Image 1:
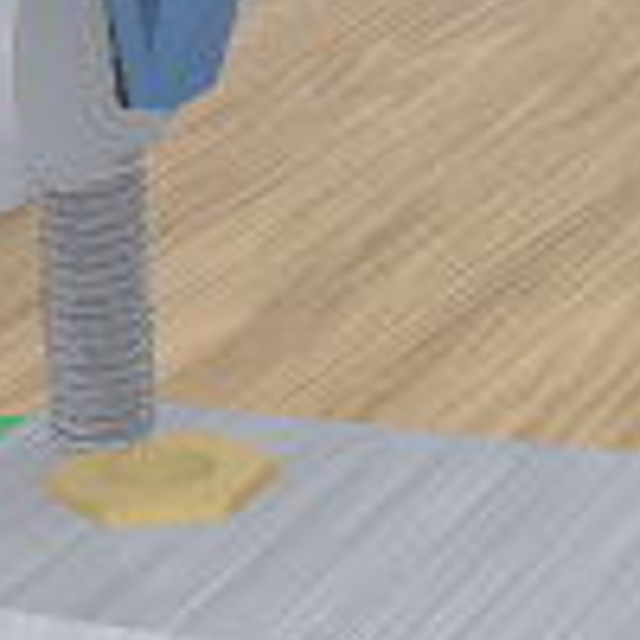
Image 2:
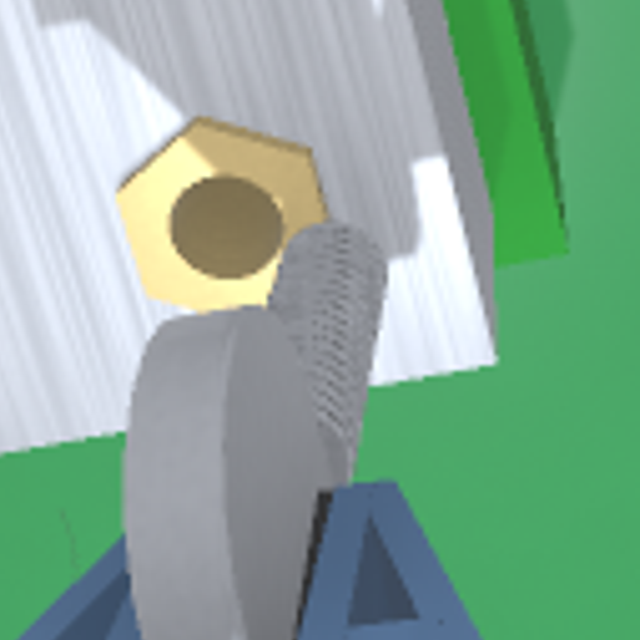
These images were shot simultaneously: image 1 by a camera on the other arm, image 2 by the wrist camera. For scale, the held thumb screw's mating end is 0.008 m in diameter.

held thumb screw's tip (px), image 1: (103, 432)
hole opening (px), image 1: (159, 468)
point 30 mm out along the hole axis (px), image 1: (126, 48)
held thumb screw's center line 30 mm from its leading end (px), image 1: (82, 29)
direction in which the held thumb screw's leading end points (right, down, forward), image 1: [0.08, 0.94, 0.34]
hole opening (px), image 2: (226, 228)
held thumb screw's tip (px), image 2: (334, 269)
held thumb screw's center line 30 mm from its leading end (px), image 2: (259, 576)
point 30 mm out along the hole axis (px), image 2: (142, 527)
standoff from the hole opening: 0.3 mm
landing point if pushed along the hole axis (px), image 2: (334, 266)
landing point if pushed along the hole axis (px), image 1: (103, 436)
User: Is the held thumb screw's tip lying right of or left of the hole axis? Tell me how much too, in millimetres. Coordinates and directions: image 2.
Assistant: right, 8.1 mm
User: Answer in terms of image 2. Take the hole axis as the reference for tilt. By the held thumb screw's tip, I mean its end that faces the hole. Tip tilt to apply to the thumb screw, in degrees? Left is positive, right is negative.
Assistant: +3°
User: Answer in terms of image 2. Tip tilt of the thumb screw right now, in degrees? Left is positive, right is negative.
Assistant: -3°
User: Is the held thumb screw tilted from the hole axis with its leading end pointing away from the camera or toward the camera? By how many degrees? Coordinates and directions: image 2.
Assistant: 0 degrees
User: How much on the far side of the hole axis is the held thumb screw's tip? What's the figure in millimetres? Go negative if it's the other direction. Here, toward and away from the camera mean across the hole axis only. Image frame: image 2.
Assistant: +1.2
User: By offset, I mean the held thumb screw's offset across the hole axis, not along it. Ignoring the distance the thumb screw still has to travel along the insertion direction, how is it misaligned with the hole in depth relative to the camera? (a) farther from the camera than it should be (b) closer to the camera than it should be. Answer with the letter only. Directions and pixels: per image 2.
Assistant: a
